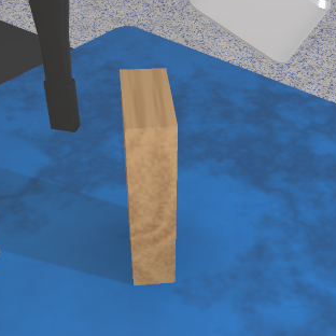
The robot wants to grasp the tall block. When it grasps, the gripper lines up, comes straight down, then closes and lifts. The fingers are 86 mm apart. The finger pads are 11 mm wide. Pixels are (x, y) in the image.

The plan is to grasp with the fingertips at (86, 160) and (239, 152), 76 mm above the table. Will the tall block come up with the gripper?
Yes.
